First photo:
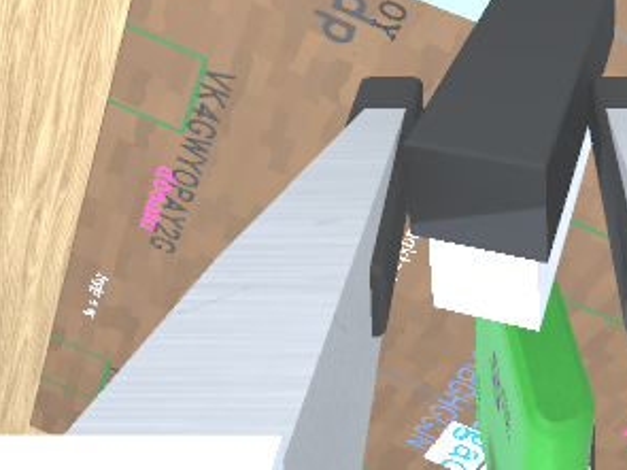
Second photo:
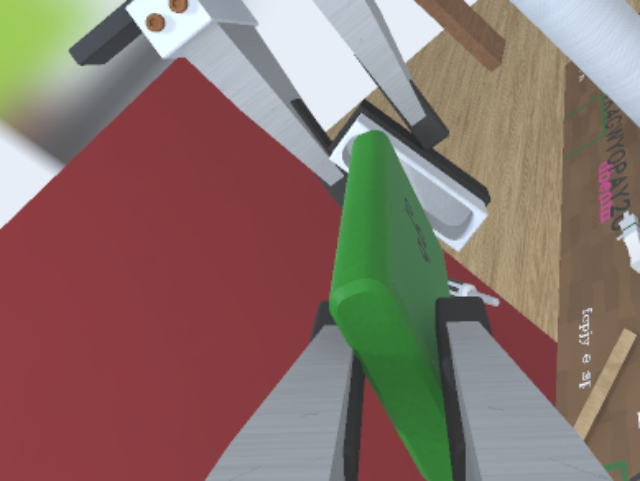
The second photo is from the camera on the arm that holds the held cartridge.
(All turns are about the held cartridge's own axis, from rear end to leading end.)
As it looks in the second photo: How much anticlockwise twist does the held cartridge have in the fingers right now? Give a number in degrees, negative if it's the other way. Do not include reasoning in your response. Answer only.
23
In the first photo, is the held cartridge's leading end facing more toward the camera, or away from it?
Toward
